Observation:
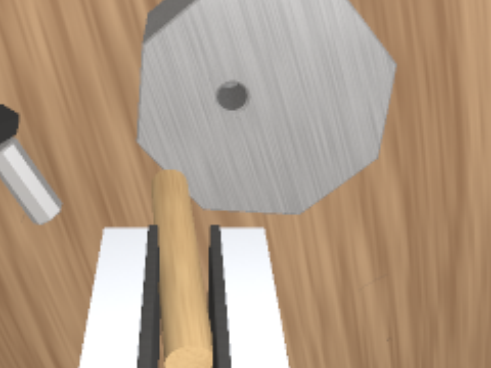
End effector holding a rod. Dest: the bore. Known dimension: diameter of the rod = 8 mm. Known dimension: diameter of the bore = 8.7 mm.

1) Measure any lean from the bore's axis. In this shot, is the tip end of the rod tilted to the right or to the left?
It's tilted to the left.
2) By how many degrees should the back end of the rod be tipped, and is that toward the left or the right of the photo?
4.4°, toward the left.
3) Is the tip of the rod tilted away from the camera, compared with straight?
No
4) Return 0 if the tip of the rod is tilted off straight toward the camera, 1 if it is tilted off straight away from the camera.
0
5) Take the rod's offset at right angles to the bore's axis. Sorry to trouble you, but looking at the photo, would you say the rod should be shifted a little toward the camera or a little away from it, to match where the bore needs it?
away
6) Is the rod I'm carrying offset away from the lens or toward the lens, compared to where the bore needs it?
It's offset toward the lens.
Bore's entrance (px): (232, 97)
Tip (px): (169, 184)
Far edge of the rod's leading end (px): (170, 199)
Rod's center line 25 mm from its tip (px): (177, 255)
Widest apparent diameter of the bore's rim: 30 px
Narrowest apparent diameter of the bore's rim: 28 px
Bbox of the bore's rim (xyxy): [217, 83, 247, 111]
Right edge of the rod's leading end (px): (187, 182)
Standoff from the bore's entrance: 53.0 mm
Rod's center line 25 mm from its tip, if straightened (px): (166, 250)
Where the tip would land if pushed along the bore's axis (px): (172, 93)
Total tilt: 5.5 degrees
